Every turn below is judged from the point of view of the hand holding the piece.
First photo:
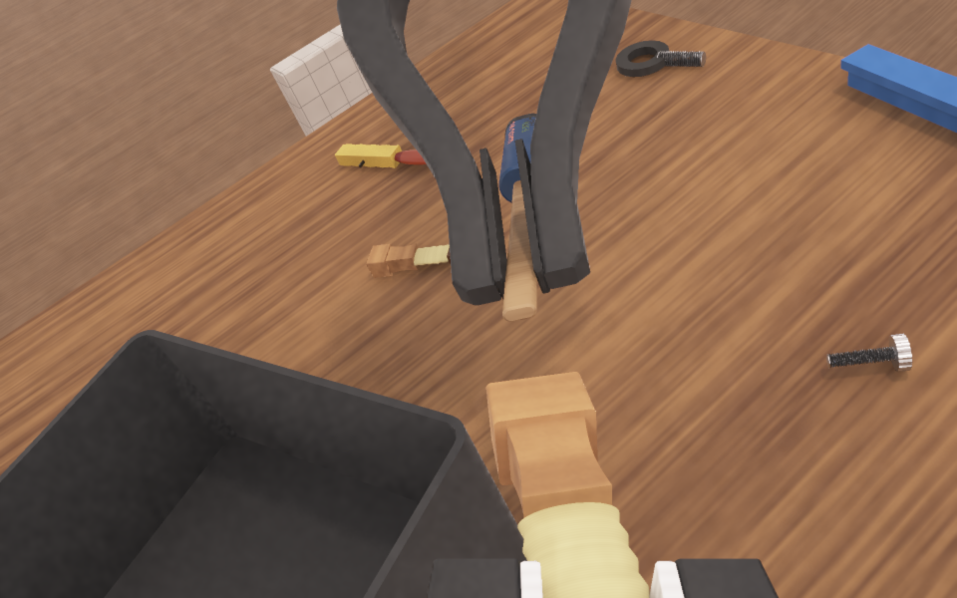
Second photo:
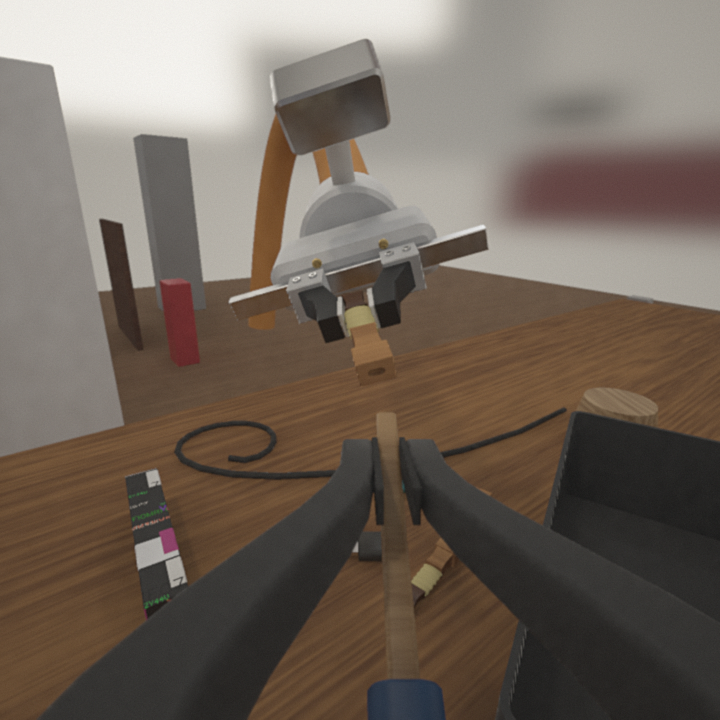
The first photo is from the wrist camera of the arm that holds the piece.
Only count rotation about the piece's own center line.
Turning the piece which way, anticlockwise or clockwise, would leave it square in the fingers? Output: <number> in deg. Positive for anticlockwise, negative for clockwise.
-5.3
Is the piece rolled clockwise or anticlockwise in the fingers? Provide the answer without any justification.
Anticlockwise
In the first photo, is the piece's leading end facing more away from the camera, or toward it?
Away
